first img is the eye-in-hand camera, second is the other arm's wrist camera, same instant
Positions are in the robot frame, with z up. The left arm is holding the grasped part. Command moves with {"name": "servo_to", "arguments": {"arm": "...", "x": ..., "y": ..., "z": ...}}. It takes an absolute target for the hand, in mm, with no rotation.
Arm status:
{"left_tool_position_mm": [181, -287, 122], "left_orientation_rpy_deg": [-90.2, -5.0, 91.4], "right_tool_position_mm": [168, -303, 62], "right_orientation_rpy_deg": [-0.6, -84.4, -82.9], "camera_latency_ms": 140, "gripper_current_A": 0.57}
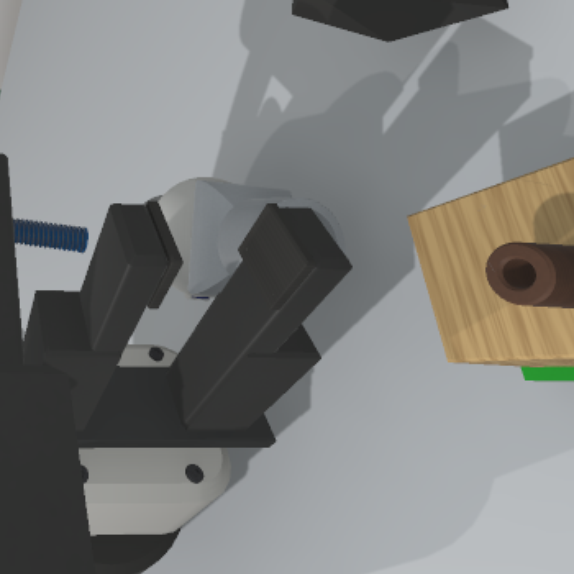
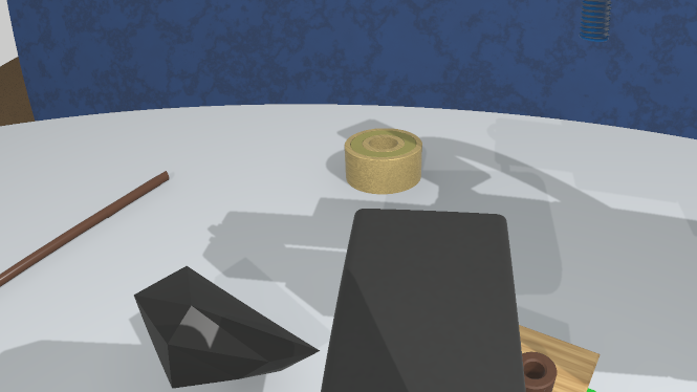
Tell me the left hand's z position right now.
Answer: 122 mm
